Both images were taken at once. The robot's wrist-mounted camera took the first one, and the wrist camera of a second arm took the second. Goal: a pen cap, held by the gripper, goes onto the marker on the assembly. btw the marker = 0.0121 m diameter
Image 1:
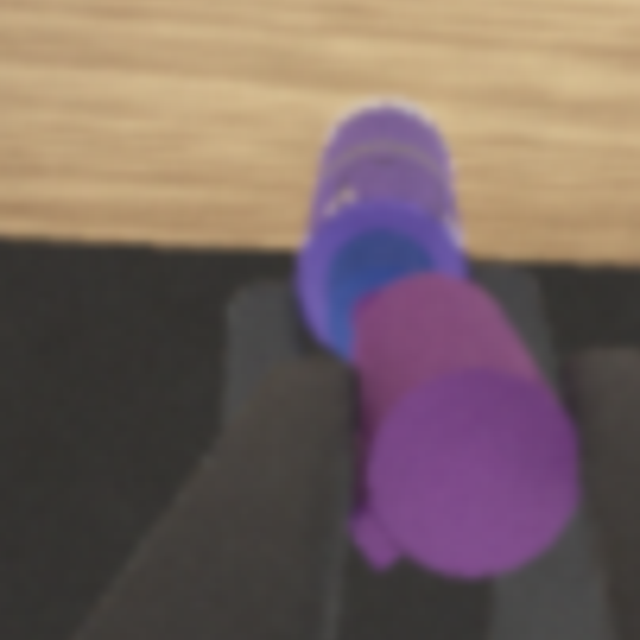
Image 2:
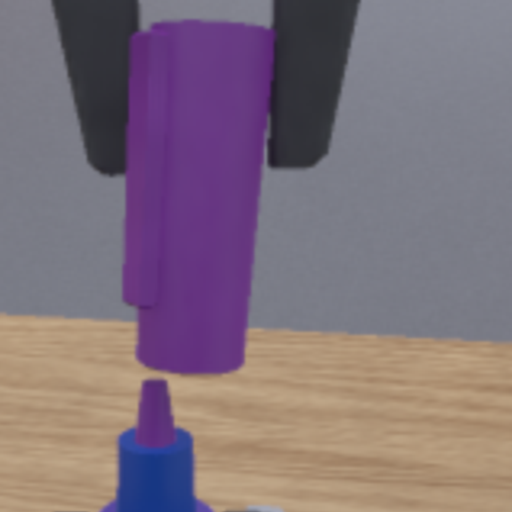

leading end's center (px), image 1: (431, 351)
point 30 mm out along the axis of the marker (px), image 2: (152, 144)

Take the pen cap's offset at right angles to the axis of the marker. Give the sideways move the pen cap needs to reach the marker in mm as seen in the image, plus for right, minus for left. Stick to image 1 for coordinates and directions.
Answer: -4.8 mm

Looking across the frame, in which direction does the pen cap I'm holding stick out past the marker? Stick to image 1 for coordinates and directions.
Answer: To the right.
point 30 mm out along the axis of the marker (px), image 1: (376, 463)
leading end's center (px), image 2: (189, 362)
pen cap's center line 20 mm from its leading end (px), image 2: (200, 205)
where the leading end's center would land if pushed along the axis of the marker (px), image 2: (189, 382)
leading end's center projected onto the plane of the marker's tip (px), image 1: (431, 342)
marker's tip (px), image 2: (154, 382)

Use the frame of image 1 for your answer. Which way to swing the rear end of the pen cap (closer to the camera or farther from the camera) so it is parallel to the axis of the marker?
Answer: farther

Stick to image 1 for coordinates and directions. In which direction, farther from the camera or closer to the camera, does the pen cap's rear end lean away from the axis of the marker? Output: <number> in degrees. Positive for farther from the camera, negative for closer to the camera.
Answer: -5.5

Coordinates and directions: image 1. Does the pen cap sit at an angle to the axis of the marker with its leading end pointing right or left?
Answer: left

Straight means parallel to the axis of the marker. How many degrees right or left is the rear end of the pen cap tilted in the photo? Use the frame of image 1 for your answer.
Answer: 3.3° right.
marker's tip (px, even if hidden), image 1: (380, 344)

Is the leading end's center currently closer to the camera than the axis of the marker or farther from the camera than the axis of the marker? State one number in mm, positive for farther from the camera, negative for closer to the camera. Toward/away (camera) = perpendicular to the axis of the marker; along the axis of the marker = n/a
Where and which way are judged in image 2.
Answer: 0.0

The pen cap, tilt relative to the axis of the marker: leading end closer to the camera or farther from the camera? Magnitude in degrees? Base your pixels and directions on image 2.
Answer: 5.4° closer
